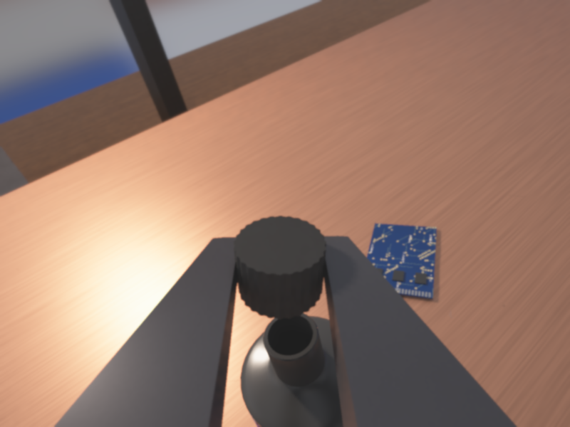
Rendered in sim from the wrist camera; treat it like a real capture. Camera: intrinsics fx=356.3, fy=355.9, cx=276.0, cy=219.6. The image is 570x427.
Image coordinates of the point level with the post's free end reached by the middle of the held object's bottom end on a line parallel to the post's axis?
(292, 322)
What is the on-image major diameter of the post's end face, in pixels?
56
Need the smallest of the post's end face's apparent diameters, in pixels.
48
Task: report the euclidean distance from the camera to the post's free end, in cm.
11.7 cm
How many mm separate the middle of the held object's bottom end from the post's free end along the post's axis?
18.4 mm
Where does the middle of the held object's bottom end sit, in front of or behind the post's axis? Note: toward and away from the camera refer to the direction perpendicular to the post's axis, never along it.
Behind
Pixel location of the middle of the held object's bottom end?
(280, 285)
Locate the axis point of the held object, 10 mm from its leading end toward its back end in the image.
(280, 259)
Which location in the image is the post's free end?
(290, 334)
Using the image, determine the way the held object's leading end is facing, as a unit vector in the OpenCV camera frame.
[0.02, 0.81, 0.58]
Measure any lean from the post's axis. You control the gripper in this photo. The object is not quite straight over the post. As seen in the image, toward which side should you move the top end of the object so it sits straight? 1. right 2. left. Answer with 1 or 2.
2
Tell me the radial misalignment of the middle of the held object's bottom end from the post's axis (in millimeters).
4.1
